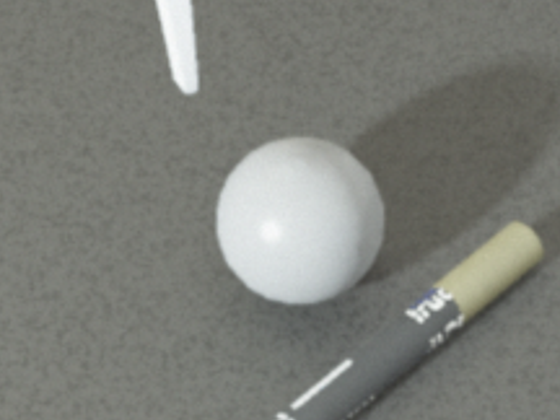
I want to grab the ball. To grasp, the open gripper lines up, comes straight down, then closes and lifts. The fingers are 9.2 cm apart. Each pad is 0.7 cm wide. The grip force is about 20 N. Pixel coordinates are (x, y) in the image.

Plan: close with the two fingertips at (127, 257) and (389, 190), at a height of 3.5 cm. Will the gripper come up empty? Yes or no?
No
